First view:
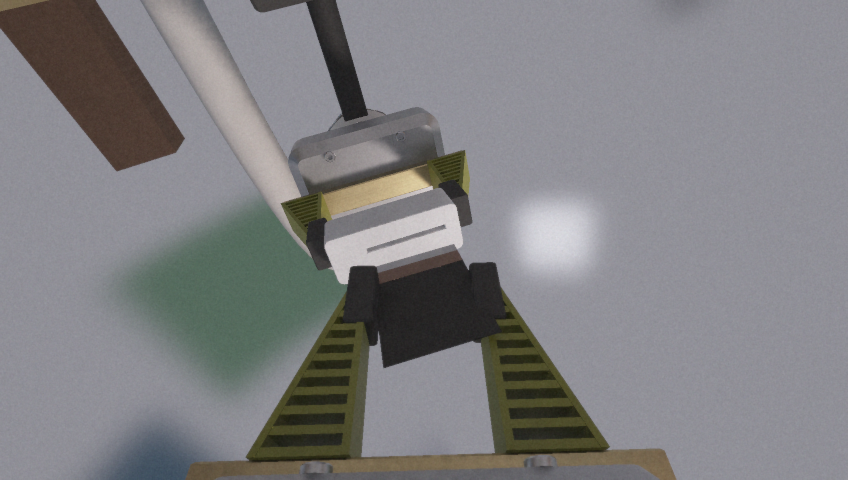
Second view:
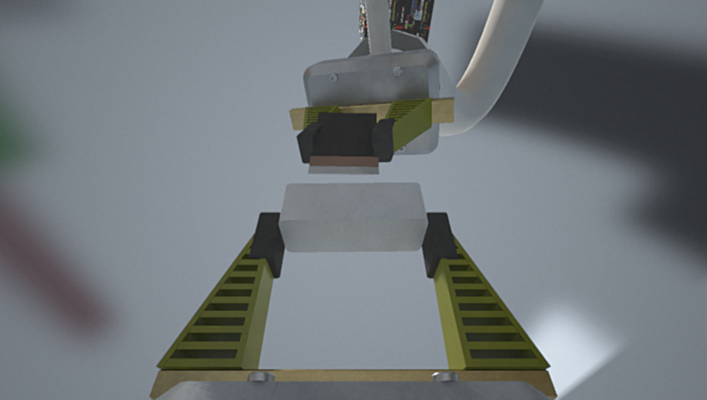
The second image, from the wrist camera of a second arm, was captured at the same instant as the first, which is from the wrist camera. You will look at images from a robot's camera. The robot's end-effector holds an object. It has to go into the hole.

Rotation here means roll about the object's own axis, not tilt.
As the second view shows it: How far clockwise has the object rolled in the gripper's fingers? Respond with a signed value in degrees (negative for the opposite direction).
11
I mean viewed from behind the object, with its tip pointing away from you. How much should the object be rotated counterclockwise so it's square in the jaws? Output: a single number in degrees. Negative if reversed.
-11
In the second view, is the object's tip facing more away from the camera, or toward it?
toward
